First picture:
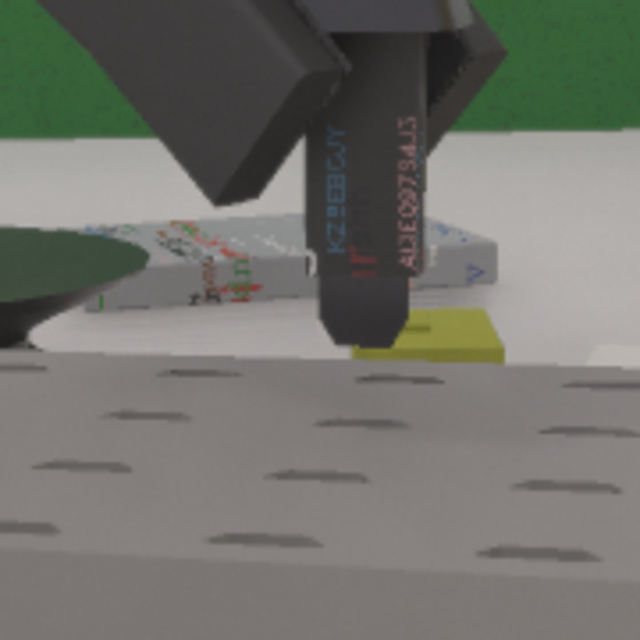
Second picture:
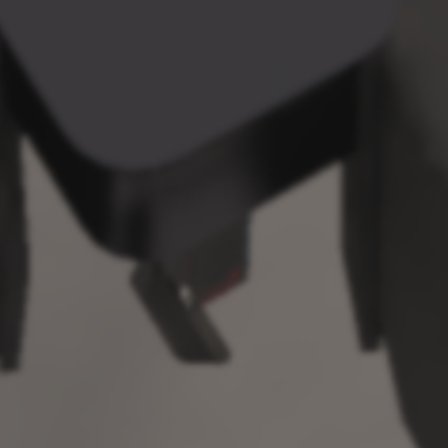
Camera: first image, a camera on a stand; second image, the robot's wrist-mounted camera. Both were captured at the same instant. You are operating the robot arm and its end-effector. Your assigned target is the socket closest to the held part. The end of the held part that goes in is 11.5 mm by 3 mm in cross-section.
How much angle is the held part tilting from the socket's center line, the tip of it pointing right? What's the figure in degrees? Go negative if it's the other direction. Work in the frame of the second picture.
0
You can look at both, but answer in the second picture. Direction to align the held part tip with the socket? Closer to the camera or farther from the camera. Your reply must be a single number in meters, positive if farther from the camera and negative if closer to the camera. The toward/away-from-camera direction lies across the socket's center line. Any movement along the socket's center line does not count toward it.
-0.0005
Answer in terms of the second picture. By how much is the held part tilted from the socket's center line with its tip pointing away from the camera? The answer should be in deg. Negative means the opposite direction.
0
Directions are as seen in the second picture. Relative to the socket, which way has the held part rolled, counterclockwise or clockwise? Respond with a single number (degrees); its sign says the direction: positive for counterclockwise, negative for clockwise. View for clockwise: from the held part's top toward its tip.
0
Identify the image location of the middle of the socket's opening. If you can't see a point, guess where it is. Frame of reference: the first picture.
(363, 423)
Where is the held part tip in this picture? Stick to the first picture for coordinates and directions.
(364, 346)
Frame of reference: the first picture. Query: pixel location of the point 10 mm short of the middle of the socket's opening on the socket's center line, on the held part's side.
(363, 345)
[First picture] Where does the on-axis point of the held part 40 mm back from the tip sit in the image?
(365, 13)
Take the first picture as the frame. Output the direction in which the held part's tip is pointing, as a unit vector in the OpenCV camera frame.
[0.03, 0.94, 0.35]
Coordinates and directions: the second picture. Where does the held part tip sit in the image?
(176, 261)
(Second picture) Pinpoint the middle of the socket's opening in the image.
(174, 308)
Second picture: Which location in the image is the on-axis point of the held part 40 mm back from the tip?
(166, 45)
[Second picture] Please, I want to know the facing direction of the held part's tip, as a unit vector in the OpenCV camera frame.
[-0.06, 0.47, 0.88]
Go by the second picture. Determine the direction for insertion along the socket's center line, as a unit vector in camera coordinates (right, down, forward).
[-0.06, 0.47, 0.88]
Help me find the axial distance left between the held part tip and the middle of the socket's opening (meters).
0.0101 m
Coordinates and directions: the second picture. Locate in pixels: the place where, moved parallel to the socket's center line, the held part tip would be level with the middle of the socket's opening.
(179, 302)
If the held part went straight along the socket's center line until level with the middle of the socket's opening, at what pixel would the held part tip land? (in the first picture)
(364, 424)
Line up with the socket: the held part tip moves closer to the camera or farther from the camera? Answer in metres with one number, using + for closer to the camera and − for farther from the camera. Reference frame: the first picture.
-0.0007
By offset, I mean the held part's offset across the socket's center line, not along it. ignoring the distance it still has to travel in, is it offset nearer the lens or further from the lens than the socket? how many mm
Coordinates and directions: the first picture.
nearer the lens, 0.7 mm
